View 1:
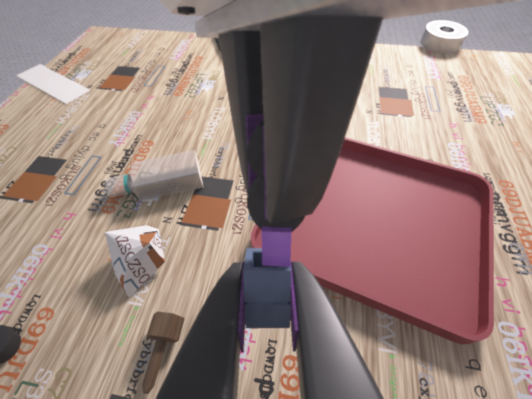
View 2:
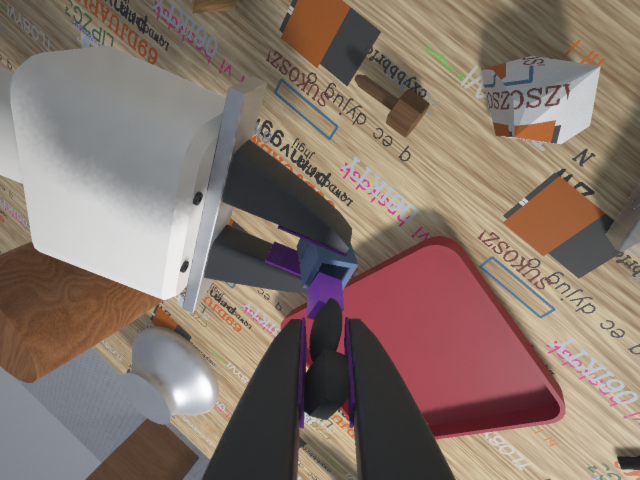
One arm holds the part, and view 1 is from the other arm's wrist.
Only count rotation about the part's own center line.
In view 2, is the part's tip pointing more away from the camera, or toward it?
Away
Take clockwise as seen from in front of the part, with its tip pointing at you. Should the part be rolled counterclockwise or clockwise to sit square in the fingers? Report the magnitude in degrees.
Clockwise, 28 degrees
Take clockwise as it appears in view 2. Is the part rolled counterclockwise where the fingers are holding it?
No
